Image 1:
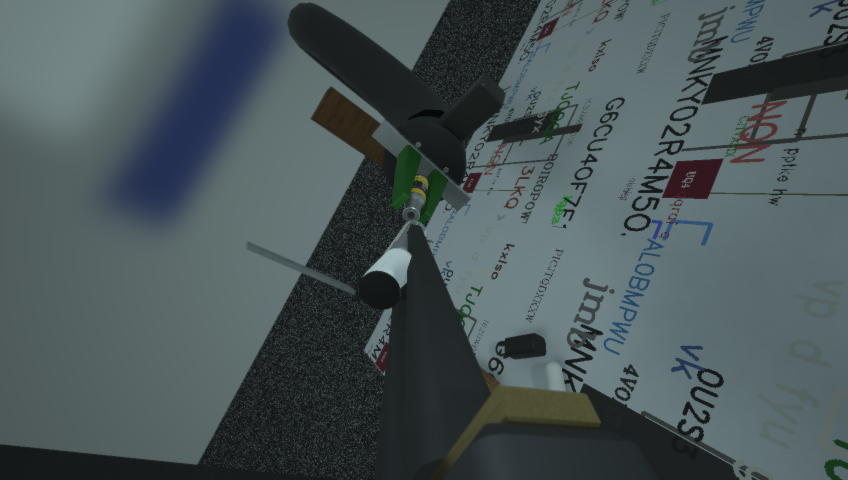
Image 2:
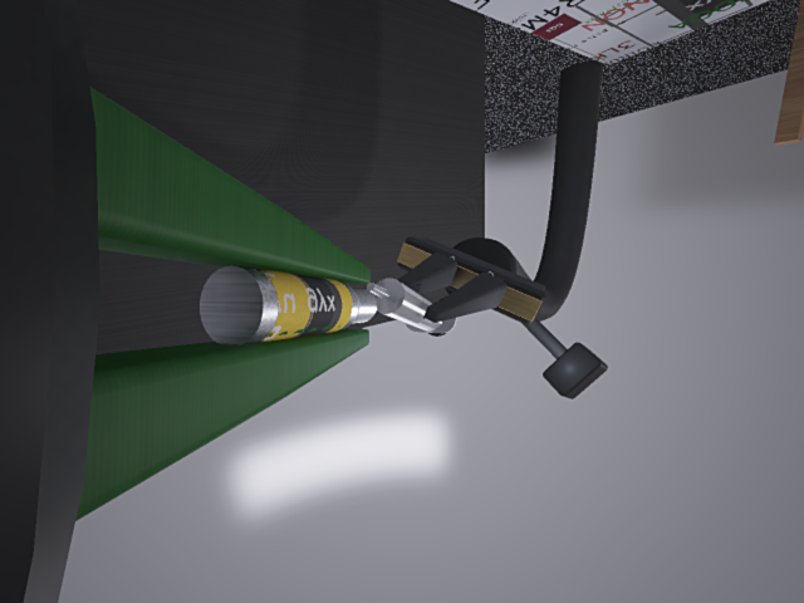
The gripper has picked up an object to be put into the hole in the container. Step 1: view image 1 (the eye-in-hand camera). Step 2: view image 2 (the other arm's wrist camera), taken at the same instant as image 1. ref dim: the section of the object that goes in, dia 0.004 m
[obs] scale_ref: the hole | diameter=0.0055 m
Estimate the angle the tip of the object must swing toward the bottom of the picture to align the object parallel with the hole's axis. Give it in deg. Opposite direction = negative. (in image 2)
11
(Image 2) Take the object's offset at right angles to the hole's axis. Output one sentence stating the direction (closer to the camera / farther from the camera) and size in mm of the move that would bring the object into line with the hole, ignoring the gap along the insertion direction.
Move it 0.9 mm farther from the camera.
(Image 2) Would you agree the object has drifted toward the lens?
Yes
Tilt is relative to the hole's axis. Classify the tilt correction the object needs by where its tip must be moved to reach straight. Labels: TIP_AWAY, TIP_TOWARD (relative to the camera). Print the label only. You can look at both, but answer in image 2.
TIP_TOWARD
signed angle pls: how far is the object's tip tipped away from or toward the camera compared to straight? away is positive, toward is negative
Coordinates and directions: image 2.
+5°
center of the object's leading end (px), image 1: (419, 223)
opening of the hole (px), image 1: (411, 215)
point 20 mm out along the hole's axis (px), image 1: (407, 230)
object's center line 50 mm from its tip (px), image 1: (401, 253)
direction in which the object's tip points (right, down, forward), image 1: [0.18, -0.36, 0.91]
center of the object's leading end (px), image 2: (370, 286)
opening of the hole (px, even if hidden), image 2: (361, 305)
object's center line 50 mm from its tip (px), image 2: (415, 310)
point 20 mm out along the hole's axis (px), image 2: (382, 305)
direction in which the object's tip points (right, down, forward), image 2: [-0.37, -0.20, -0.91]
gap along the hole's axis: 4.9 mm
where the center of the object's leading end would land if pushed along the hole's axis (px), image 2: (364, 286)
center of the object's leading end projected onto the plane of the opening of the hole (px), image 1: (419, 220)
